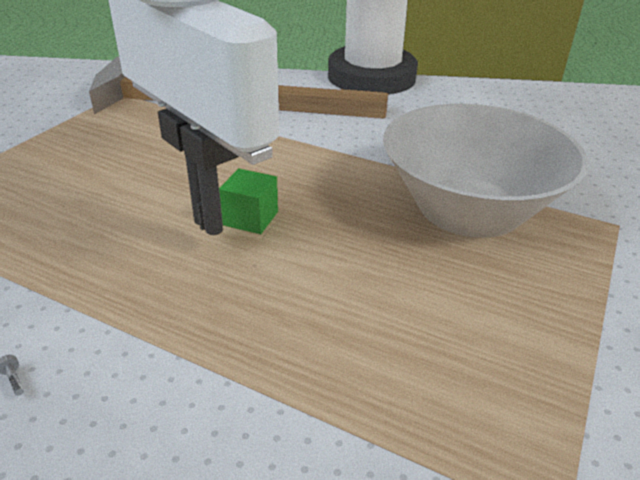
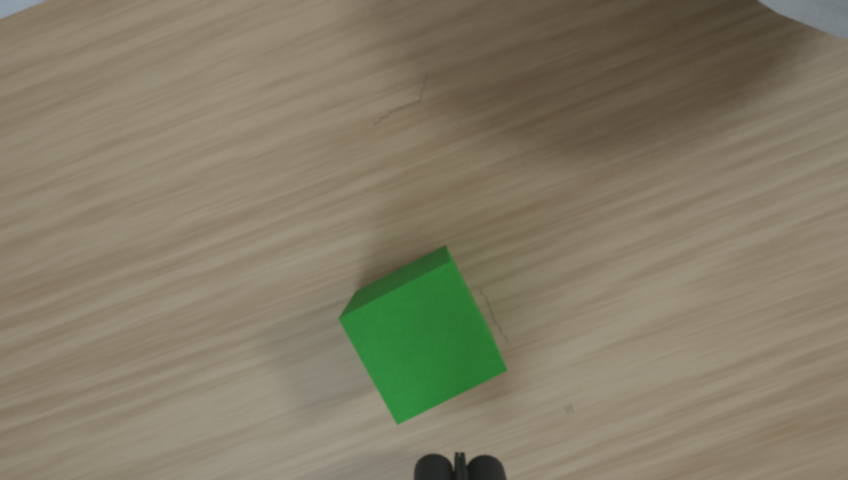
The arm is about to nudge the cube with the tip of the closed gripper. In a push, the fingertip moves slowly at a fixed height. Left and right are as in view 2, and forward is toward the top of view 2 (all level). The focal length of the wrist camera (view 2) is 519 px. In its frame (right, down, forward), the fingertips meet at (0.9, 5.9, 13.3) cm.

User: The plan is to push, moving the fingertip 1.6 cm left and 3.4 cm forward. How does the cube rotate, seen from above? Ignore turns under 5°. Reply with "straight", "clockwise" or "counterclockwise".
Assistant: clockwise

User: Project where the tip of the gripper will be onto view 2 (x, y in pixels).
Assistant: (396, 341)

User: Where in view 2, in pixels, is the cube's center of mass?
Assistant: (423, 326)

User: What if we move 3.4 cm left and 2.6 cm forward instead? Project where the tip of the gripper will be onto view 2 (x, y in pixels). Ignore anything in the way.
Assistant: (322, 374)
